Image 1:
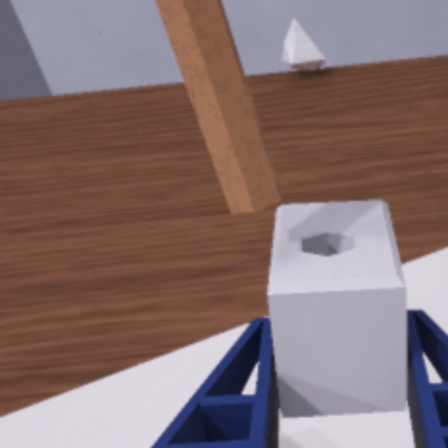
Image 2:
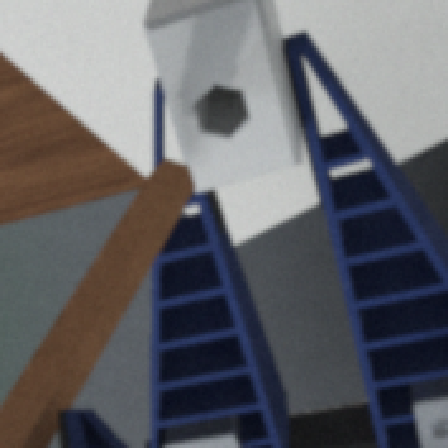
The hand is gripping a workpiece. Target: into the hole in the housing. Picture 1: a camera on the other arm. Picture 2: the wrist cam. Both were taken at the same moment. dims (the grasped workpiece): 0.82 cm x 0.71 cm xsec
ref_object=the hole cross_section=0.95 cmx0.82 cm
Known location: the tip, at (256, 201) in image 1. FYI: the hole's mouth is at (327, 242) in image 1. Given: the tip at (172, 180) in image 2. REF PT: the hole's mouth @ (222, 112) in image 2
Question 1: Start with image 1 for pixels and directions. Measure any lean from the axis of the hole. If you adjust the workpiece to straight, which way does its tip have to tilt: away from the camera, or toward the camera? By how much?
Away from the camera, 2 degrees
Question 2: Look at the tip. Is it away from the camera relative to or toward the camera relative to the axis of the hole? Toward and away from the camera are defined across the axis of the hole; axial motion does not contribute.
toward
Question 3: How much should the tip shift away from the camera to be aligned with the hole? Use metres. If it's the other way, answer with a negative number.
+0.0049
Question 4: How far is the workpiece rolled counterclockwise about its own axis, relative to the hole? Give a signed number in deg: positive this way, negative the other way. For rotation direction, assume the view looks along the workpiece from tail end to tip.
0
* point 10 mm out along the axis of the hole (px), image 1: (323, 179)
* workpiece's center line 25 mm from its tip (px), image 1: (194, 14)
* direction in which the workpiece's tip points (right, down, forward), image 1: [0.23, 0.83, 0.51]
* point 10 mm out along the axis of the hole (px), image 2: (218, 136)
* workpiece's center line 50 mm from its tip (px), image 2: (67, 355)
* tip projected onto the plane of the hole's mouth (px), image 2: (177, 156)
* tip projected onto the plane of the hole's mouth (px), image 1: (263, 261)
